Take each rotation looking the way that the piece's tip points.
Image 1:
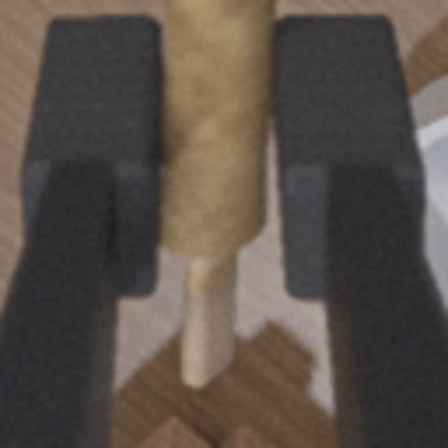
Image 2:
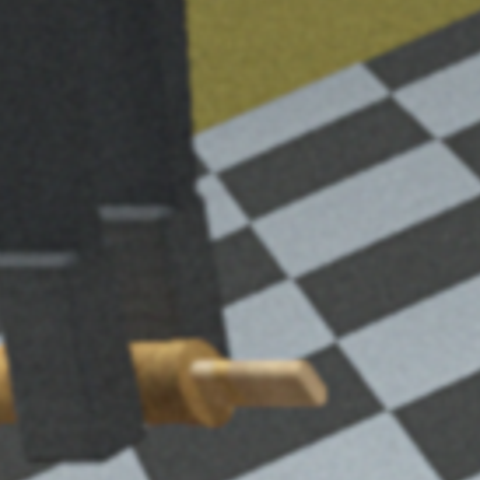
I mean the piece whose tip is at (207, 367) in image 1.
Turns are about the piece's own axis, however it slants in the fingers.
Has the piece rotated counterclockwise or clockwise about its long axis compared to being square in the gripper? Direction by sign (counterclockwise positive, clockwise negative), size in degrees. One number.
-31.7

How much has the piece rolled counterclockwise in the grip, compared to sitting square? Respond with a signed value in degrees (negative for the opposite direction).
-31.7
